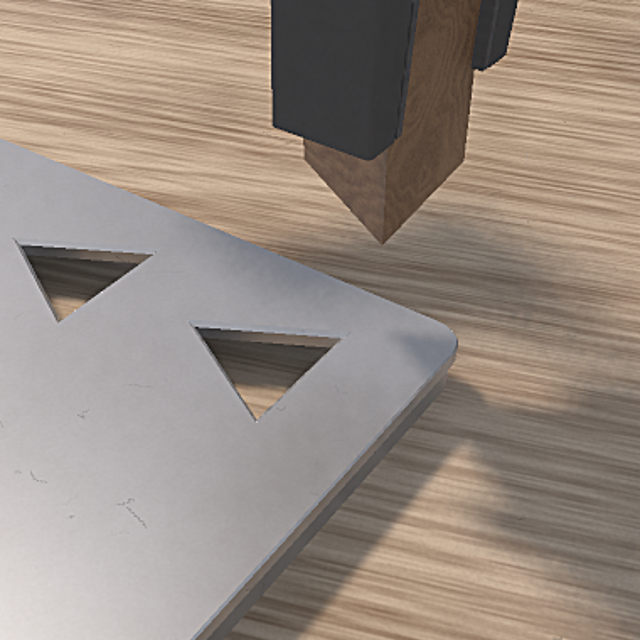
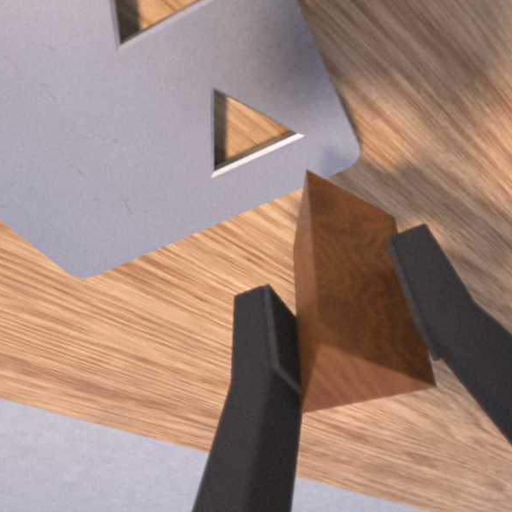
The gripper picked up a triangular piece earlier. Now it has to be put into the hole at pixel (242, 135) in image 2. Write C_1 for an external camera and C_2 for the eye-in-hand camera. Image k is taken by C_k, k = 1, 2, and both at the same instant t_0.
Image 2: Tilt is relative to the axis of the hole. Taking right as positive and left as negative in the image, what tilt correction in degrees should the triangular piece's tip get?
-6°

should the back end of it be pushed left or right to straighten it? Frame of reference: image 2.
right

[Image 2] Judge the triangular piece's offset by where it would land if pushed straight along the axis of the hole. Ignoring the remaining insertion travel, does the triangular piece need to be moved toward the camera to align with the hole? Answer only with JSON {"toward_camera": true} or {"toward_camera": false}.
{"toward_camera": true}

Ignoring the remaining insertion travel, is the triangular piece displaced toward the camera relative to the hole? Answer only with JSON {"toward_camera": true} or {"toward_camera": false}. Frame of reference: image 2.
{"toward_camera": false}

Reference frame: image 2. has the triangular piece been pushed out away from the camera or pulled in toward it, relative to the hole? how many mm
pushed out away from the camera, 6.5 mm

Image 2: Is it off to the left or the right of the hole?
right

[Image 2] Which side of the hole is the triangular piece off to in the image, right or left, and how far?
Right, 20.3 mm
